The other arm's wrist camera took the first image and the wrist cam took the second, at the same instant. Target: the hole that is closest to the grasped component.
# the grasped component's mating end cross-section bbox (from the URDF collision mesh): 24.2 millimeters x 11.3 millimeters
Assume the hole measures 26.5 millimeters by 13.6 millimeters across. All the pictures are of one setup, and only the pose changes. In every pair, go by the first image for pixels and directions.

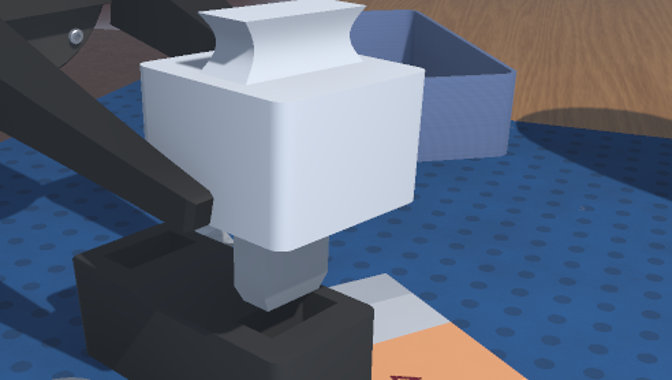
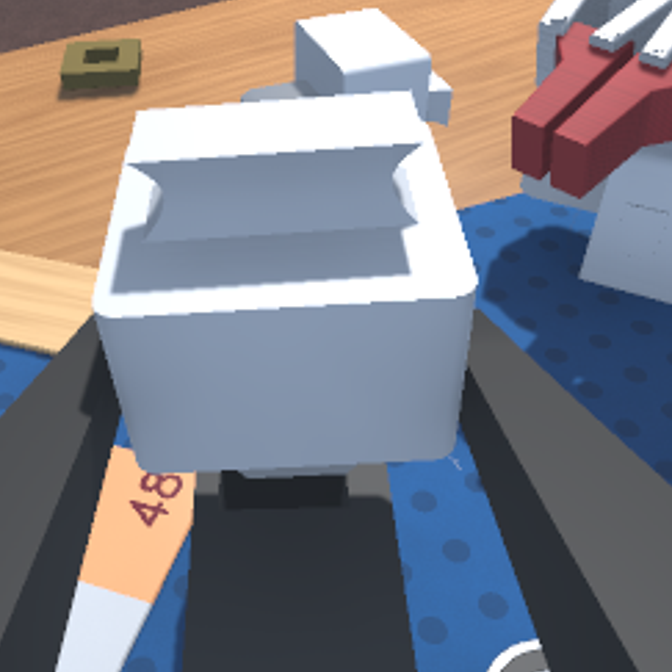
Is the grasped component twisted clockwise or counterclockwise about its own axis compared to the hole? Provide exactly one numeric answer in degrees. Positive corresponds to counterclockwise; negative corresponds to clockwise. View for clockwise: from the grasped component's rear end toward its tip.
0

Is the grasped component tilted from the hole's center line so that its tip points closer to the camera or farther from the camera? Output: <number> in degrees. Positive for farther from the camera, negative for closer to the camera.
-2

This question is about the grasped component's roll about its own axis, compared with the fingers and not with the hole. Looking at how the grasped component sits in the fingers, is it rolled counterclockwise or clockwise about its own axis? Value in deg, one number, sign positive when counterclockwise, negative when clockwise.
0
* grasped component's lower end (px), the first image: (281, 294)
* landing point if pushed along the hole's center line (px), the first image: (282, 316)
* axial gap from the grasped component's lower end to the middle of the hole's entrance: 7 mm

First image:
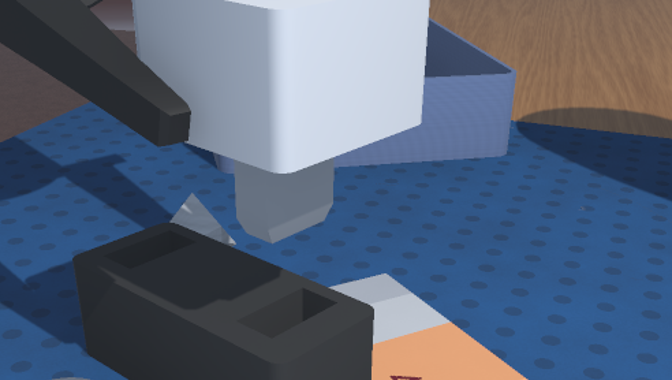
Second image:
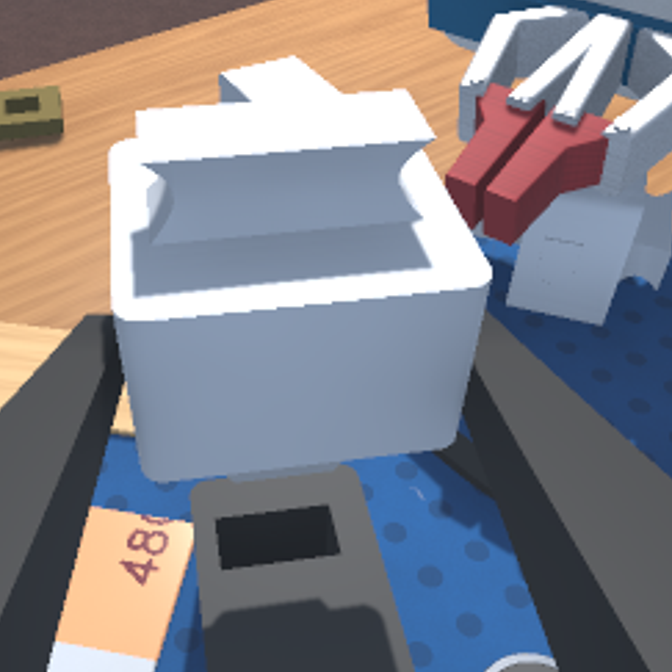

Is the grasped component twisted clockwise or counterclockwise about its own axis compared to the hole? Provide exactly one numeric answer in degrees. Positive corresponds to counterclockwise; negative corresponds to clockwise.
0

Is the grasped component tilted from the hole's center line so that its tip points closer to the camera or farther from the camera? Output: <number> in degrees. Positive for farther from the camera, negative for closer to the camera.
0

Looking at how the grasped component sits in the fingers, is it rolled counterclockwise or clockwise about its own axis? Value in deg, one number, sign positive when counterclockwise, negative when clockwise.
8
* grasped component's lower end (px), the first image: (286, 226)
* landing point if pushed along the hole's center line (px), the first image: (287, 313)
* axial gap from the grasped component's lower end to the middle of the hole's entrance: 26 mm

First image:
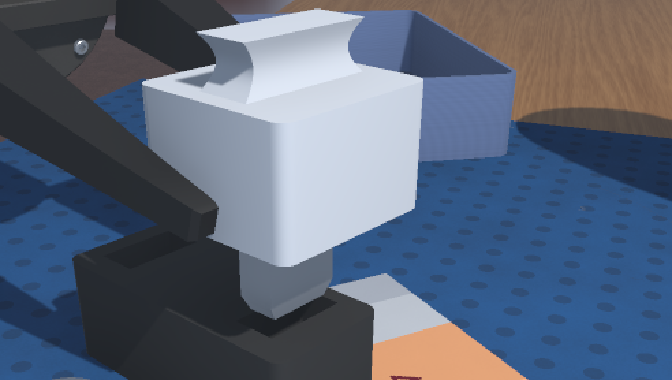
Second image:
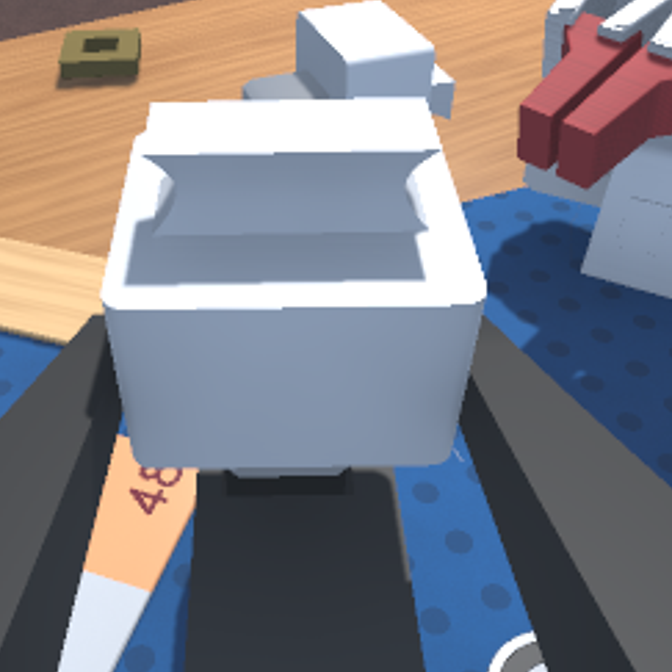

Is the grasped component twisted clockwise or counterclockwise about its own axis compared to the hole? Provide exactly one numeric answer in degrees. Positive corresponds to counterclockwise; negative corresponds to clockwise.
0

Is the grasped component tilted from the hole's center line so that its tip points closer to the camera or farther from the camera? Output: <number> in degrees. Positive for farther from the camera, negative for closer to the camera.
0

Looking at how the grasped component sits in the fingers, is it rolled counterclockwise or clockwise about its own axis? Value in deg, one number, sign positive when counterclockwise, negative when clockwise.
0
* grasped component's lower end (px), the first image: (287, 301)
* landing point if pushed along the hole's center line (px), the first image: (288, 311)
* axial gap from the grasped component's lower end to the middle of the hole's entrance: 3 mm

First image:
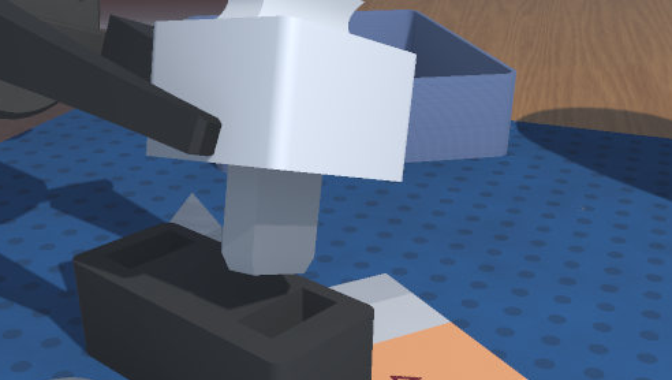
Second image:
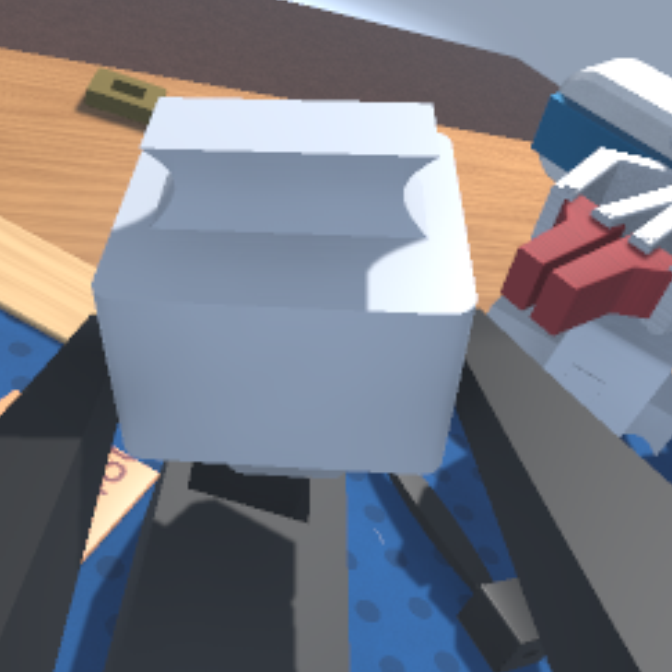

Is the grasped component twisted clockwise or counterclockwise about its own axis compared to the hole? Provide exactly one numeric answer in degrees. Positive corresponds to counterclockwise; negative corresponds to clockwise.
1

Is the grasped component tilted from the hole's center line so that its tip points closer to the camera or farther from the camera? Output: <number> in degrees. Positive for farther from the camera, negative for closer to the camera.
-20

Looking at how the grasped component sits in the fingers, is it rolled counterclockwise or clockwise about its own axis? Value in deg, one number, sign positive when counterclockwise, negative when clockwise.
-5
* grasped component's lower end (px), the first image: (267, 271)
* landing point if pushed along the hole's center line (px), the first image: (268, 312)
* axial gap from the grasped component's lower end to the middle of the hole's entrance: 13 mm

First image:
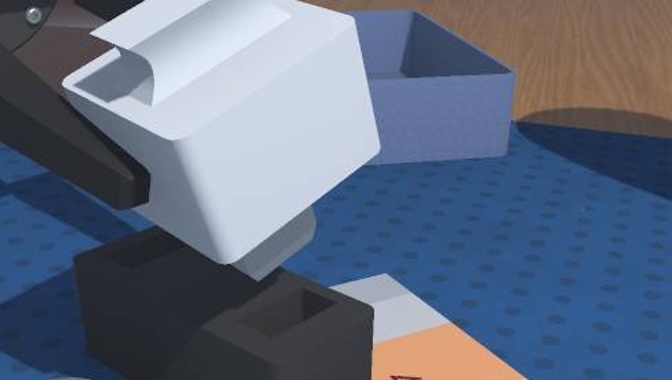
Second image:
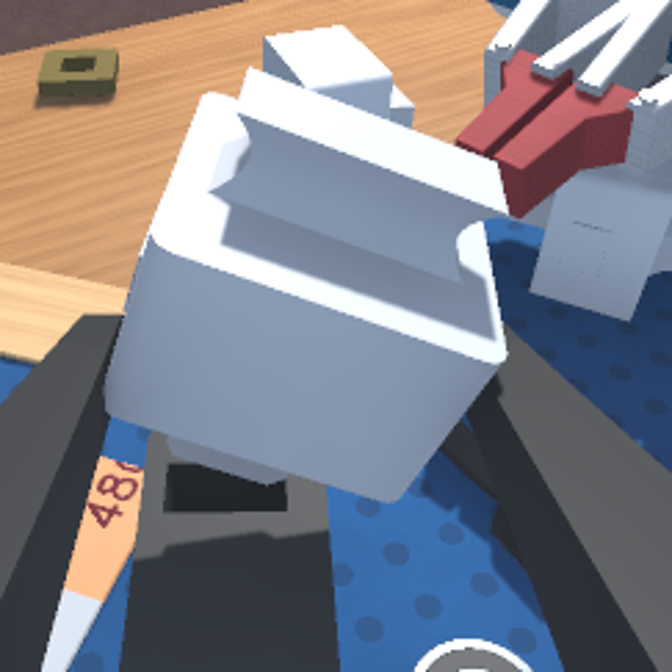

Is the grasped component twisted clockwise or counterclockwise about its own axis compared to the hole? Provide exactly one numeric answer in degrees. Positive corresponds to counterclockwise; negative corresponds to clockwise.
-7

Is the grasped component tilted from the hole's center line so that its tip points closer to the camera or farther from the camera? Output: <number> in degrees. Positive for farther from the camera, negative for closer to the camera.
15

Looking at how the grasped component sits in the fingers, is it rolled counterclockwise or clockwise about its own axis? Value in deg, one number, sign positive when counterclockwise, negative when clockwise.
-7
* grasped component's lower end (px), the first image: (274, 254)
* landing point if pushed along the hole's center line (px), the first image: (275, 307)
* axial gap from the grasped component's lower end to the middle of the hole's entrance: 16 mm

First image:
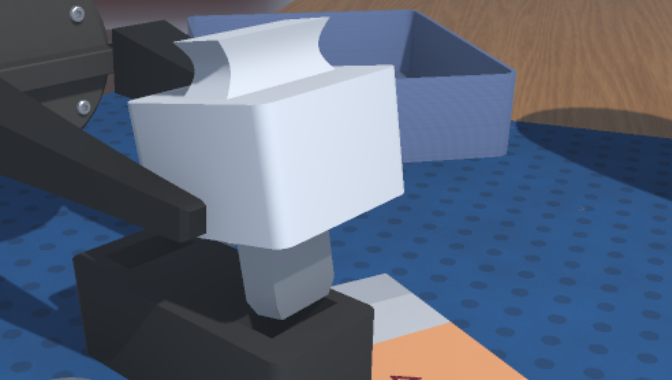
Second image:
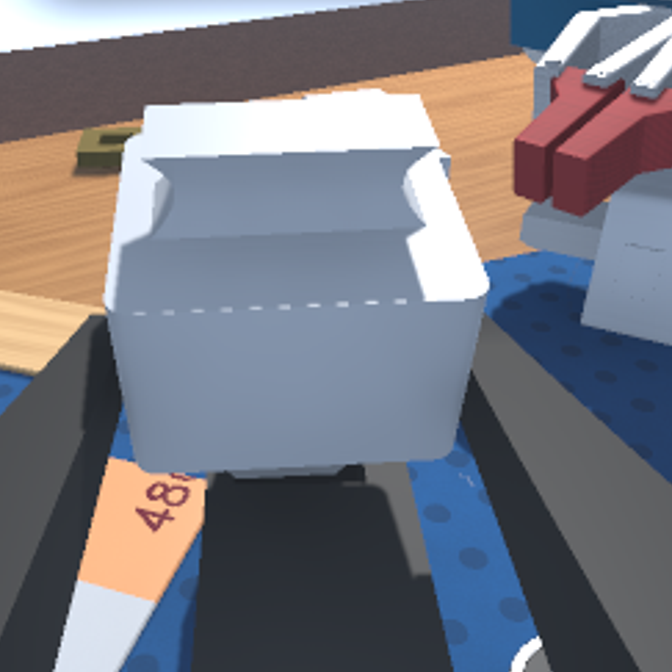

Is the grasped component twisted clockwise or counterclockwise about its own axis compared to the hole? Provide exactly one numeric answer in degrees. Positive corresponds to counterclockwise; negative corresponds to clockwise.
3

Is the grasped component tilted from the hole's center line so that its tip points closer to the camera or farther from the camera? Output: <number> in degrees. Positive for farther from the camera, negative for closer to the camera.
-7

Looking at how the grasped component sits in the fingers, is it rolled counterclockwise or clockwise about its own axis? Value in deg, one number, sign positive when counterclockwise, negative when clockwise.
3
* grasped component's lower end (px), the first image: (293, 304)
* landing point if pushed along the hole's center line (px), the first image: (293, 307)
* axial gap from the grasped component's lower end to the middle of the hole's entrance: 1 mm
